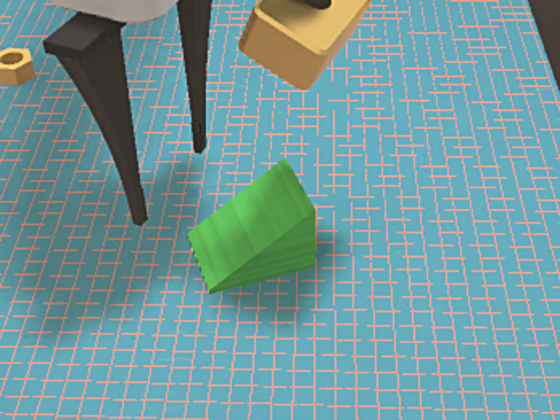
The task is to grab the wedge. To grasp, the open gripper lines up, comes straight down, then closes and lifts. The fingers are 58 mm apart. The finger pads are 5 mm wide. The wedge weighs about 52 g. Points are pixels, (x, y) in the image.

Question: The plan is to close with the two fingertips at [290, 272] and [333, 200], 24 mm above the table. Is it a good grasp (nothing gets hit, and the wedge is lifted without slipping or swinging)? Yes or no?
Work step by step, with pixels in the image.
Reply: Way in: clear.
The fingers overlap it by 16 mm from their tips.
They meet a corner or a slope.
That's too steep for friction to hold.
Answer: No
